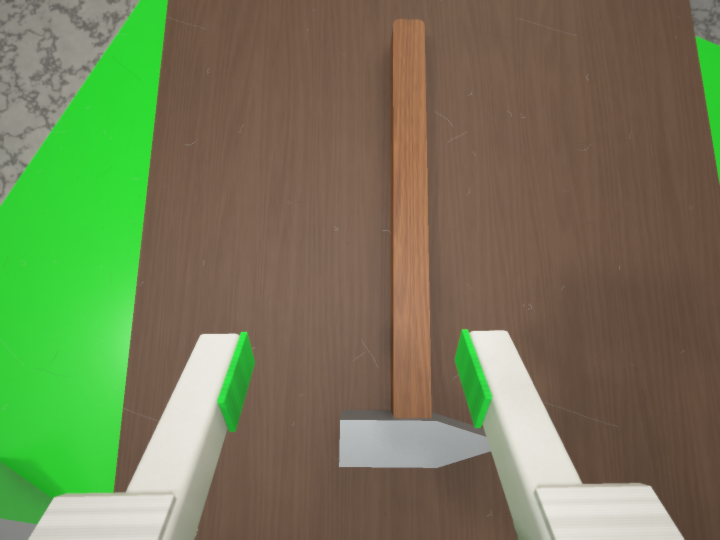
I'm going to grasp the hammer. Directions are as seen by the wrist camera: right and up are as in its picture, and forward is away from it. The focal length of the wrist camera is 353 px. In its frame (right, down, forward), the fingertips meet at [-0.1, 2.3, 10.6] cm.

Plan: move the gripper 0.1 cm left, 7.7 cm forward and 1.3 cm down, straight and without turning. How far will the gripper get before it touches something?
All the way

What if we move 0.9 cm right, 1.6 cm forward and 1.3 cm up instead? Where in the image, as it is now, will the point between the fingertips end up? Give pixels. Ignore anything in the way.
[380, 298]
